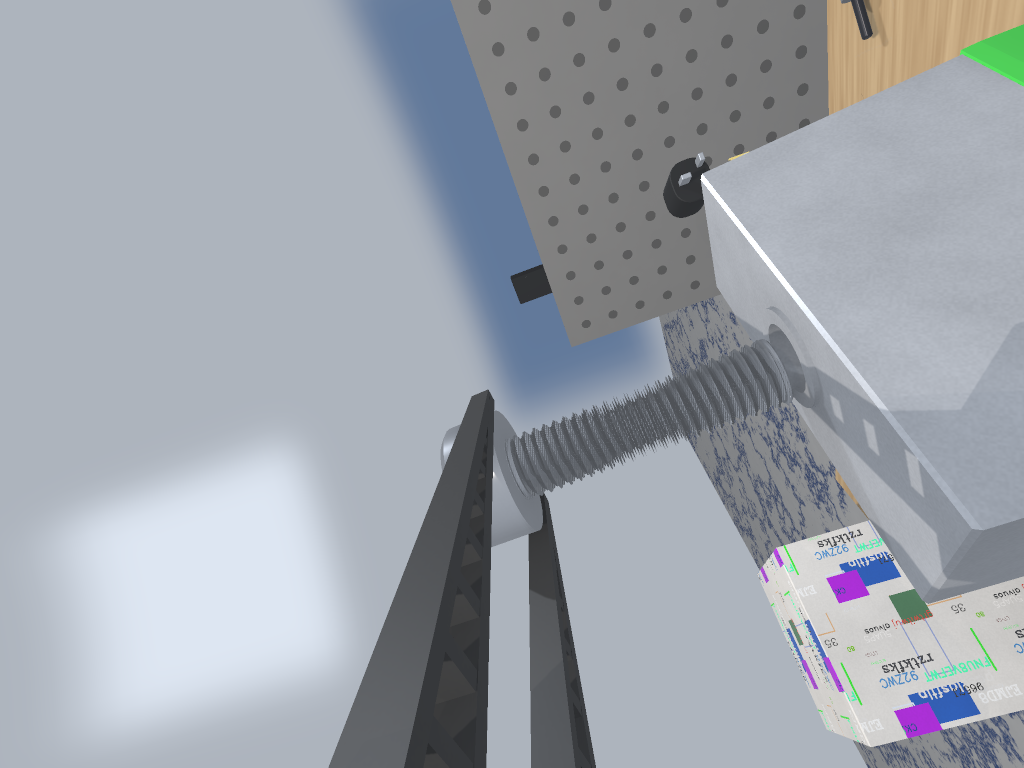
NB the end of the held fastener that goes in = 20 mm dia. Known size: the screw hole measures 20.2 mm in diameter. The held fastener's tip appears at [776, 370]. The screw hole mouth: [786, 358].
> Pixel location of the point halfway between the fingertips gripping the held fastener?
[512, 451]
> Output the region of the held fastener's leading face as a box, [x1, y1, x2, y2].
[761, 340, 793, 400]
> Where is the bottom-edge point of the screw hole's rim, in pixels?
[802, 392]
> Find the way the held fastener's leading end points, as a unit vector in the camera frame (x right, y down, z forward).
[0.91, -0.38, -0.18]
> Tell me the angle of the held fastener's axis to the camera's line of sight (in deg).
76°
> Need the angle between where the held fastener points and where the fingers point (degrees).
90°
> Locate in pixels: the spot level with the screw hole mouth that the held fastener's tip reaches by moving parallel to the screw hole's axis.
[787, 366]
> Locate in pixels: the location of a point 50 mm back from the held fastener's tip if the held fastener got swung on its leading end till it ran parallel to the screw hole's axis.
[606, 435]
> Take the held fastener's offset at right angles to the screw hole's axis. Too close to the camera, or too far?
Too far.
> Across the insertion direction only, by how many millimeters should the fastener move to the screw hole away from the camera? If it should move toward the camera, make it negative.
-2.4 mm
